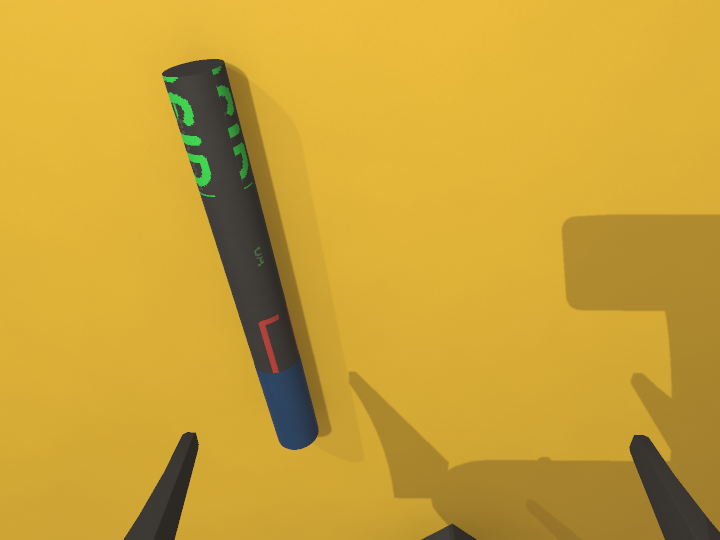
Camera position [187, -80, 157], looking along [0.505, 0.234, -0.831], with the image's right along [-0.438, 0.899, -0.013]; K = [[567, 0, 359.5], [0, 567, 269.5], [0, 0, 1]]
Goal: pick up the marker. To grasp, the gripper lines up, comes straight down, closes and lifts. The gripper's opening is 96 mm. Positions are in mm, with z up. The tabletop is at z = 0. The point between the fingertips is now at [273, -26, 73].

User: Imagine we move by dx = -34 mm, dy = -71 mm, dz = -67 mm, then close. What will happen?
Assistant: It's held firmly, and lifts cleanly.

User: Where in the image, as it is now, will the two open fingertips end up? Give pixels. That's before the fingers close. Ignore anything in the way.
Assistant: [38, 73] and [407, 72]

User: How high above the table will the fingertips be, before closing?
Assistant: 6 mm

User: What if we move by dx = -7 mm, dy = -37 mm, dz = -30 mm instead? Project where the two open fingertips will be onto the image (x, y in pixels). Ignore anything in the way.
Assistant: [89, 276] and [483, 277]

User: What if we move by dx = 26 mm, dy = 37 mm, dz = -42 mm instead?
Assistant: [317, 415] and [616, 417]

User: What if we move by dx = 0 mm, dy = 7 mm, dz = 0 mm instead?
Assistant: [226, 447] and [655, 450]

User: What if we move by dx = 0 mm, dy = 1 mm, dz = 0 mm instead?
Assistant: [201, 439] and [634, 442]

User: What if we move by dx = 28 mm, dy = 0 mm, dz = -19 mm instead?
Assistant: [184, 443] and [536, 445]
